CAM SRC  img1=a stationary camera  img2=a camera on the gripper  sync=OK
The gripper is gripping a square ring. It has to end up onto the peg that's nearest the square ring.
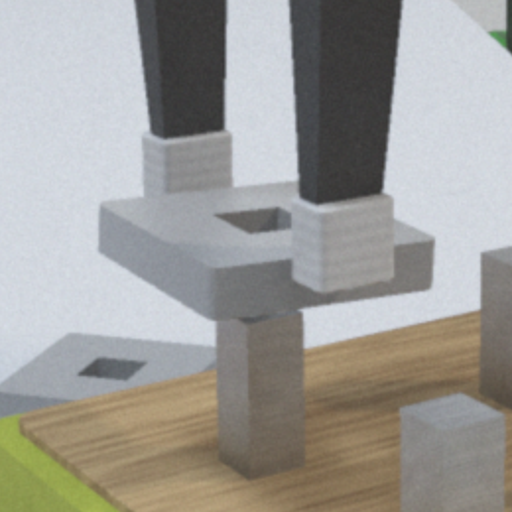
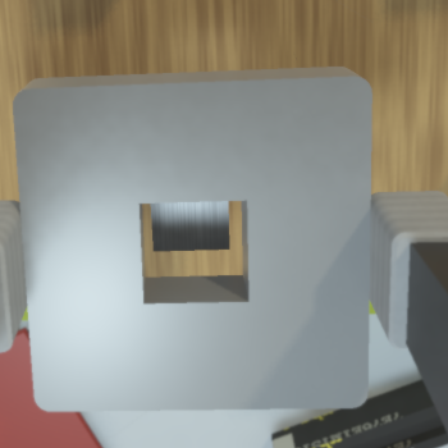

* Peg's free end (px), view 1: (259, 309)
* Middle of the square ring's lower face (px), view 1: (262, 269)
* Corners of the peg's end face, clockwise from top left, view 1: (215, 307), (270, 295), (303, 312), (247, 324)
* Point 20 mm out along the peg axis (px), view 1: (257, 206)
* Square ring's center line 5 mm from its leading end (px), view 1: (263, 244)
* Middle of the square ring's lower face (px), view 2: (192, 229)
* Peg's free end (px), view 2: (189, 214)
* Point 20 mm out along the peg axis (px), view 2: (190, 269)
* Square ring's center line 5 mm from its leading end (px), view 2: (193, 241)
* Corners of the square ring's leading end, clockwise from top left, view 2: (23, 78), (355, 65), (353, 373), (44, 378)
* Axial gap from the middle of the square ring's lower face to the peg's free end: 7.7 mm
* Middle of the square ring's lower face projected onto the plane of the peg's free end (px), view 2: (191, 210)
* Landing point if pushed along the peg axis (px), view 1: (263, 309)
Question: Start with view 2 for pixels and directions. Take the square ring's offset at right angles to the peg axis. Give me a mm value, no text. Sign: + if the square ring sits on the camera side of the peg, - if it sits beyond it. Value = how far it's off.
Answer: 0.7
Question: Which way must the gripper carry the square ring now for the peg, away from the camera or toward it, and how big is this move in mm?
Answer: Away from the camera, 0.7 mm.
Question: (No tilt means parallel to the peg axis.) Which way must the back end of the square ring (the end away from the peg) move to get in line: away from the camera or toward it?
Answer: Away from the camera
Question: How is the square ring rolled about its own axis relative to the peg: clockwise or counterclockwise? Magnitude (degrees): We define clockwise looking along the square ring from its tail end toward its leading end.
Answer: Clockwise, 0.6°
